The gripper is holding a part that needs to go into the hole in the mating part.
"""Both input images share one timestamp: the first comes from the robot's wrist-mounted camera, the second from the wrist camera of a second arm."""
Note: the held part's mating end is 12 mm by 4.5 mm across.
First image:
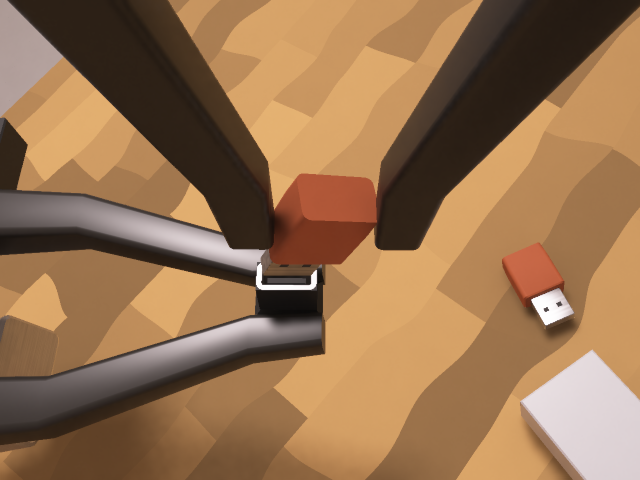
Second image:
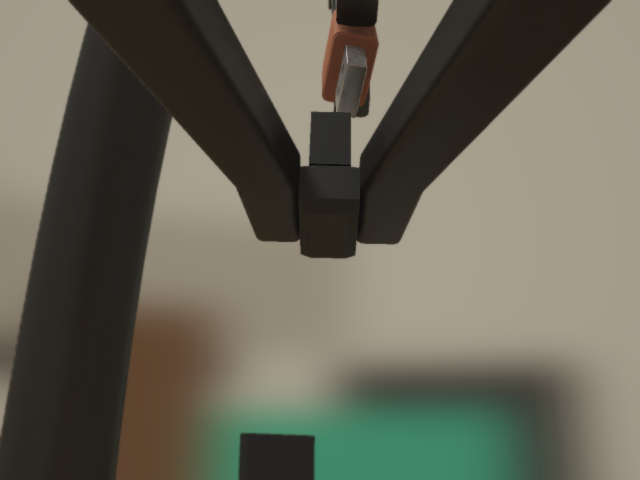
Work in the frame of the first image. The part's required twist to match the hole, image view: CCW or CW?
CW

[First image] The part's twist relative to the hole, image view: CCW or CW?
CCW

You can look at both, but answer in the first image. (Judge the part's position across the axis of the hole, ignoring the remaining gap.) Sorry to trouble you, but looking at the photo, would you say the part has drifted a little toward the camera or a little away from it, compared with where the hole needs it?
toward

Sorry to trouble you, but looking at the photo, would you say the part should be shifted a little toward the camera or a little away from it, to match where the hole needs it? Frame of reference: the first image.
away

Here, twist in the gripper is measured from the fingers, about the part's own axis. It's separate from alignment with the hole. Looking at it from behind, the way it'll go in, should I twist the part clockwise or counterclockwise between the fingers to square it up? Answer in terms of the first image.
clockwise

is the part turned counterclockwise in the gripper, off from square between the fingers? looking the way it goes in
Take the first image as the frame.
yes

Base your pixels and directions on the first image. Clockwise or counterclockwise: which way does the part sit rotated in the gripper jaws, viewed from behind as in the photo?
Counterclockwise

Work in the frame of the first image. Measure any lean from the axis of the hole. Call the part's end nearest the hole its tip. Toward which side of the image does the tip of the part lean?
Left

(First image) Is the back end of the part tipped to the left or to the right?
right

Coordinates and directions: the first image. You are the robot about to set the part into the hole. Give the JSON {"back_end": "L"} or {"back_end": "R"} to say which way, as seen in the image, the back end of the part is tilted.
{"back_end": "R"}
